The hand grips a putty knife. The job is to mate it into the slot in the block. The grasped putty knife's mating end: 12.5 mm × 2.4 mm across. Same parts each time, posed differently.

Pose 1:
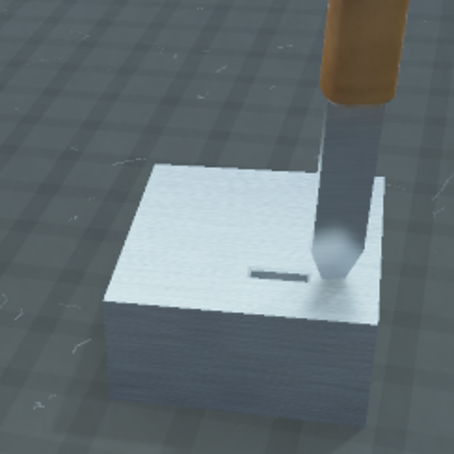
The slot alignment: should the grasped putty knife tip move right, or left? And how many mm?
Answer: 12.9 mm left

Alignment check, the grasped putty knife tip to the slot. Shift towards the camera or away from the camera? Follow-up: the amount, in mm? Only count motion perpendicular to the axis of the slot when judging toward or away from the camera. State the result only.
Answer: 0.5 mm away

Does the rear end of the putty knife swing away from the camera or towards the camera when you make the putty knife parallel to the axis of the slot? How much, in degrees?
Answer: 0°

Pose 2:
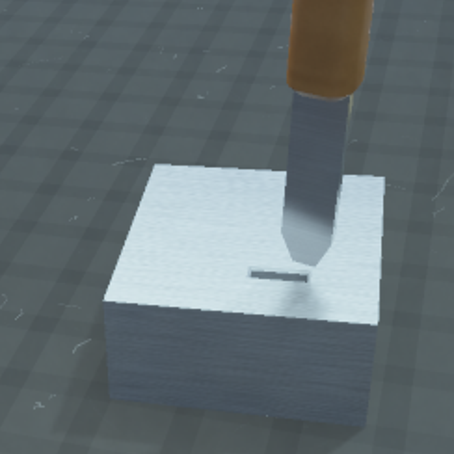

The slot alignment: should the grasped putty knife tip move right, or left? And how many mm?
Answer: 5.9 mm left

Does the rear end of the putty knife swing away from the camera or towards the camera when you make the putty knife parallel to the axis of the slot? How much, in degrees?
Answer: 3° away

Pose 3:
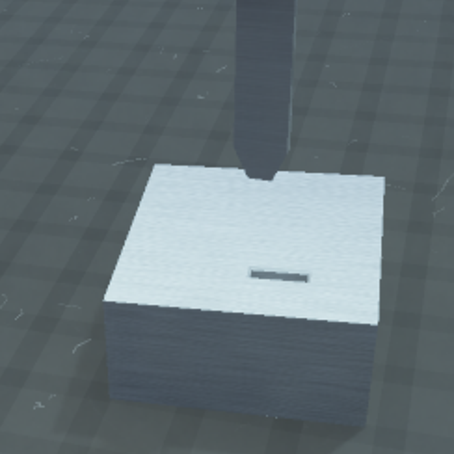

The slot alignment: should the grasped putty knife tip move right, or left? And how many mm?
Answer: 5.5 mm right

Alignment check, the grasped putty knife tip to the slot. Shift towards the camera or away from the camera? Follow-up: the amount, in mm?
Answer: 0.3 mm towards

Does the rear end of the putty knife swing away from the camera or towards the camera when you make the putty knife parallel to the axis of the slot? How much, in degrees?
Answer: 0°

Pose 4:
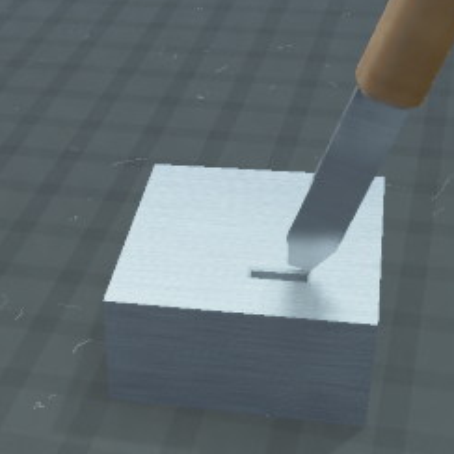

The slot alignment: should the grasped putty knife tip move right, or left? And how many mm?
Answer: 4.5 mm left

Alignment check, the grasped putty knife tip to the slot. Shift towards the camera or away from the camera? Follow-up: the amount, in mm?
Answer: 0.2 mm away

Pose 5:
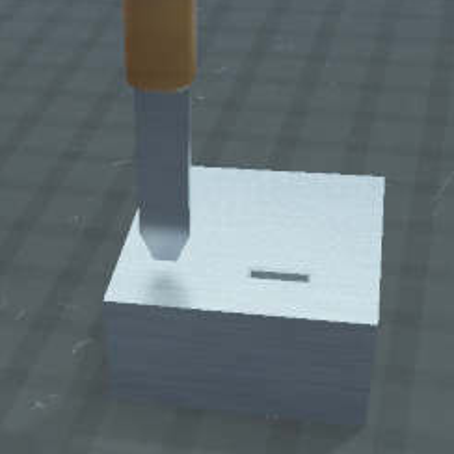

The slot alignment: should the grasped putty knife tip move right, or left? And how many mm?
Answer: 28.0 mm right

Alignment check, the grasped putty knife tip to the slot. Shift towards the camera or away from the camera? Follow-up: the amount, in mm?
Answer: 2.2 mm towards

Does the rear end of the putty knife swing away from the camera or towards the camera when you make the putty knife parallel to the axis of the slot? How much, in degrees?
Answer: 0°

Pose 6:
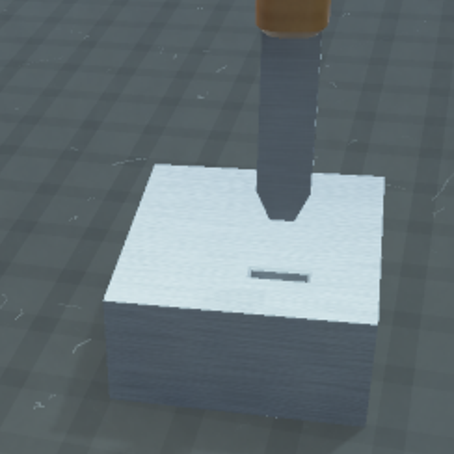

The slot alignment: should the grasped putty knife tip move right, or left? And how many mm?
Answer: 0.0 mm

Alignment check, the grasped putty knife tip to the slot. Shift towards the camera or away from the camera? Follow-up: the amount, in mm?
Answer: 0.0 mm

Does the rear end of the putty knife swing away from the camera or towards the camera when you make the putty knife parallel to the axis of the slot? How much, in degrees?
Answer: 0°
